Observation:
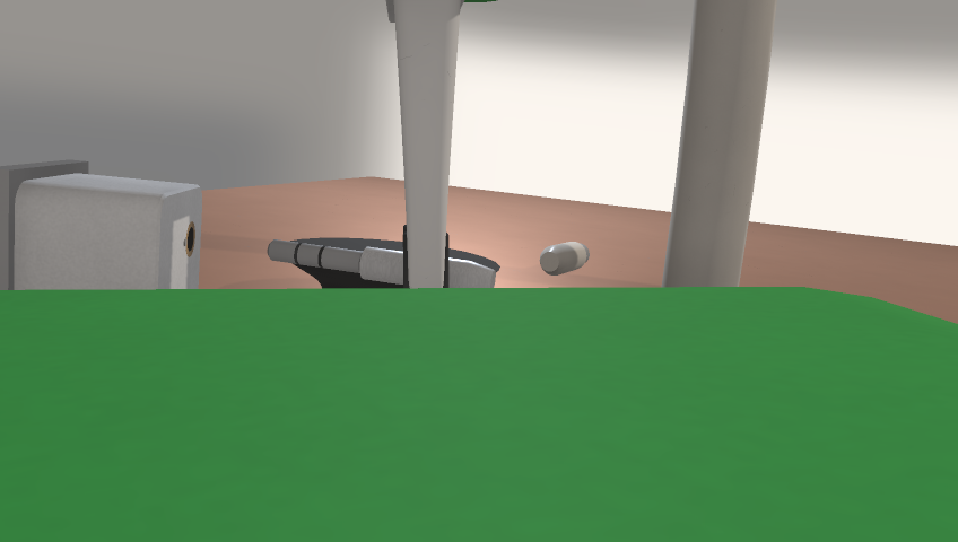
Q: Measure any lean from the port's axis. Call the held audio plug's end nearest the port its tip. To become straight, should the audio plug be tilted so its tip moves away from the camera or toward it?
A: It should be tilted so its tip moves toward the camera.
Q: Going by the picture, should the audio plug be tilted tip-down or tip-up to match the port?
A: tip-down
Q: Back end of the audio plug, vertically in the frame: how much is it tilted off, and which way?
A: 3°, down
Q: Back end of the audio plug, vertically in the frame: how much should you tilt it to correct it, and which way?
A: 3°, up
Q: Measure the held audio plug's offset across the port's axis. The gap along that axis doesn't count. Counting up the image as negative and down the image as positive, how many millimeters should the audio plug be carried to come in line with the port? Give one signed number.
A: -0.9 mm
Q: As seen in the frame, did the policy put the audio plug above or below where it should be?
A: Below
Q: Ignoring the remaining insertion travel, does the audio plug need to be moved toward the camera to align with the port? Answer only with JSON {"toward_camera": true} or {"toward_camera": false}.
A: {"toward_camera": true}
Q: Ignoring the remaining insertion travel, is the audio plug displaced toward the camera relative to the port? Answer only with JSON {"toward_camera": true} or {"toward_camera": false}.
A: {"toward_camera": false}
